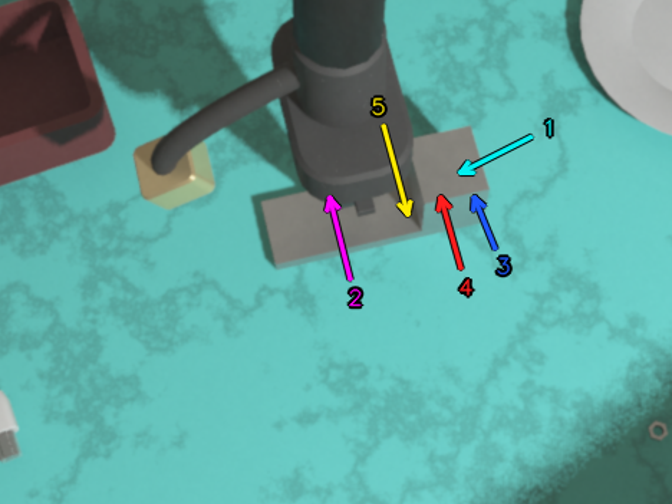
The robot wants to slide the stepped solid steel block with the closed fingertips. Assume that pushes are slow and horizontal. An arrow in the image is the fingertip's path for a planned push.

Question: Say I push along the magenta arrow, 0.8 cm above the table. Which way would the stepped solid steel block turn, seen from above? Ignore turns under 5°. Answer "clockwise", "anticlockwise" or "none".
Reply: clockwise

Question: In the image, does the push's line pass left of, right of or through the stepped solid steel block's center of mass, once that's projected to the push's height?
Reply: Left of it

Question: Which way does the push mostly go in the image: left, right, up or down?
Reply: up

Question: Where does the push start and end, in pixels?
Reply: From (350, 279) to (329, 198)
